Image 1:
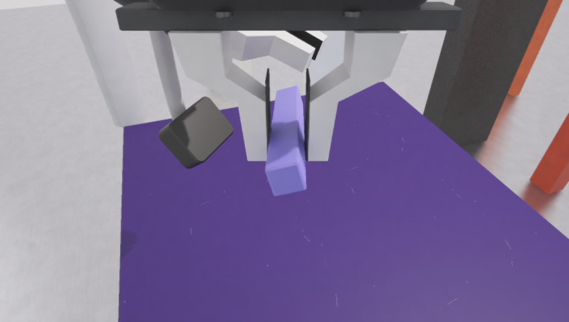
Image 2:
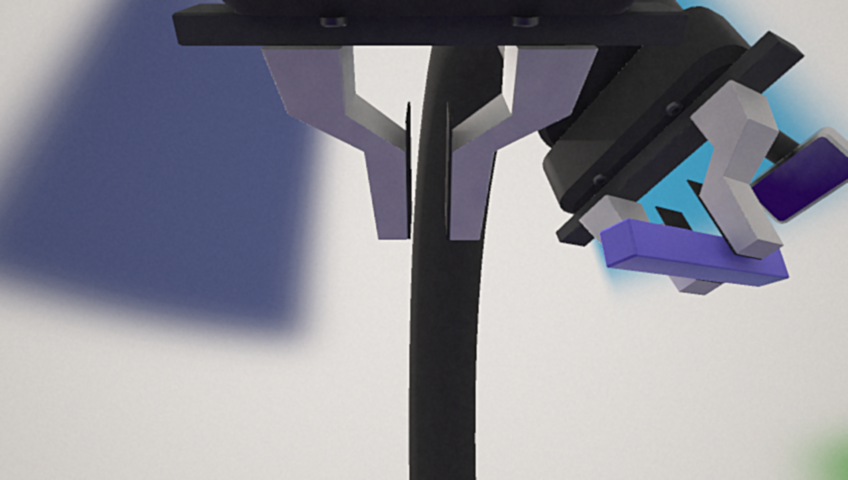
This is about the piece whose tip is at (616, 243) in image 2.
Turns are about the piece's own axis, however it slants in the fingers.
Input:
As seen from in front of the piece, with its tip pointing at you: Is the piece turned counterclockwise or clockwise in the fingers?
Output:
clockwise

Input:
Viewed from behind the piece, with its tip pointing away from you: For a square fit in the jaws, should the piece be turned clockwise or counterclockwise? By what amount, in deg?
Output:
clockwise, 15°

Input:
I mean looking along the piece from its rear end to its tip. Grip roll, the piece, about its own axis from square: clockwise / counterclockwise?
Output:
counterclockwise

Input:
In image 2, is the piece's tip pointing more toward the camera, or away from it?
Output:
toward
